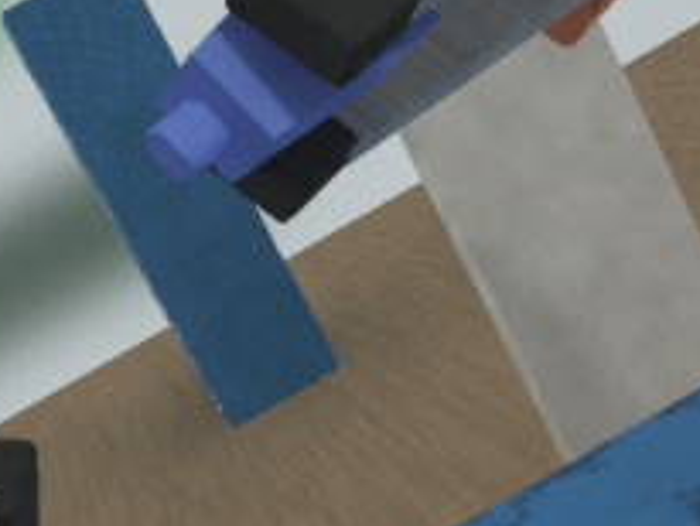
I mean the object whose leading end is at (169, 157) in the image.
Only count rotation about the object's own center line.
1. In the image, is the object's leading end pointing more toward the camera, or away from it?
toward

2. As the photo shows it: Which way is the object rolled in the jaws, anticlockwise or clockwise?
clockwise

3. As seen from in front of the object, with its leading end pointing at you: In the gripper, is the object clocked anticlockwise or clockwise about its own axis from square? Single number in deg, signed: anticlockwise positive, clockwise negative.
-15

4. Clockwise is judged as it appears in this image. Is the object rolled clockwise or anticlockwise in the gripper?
clockwise
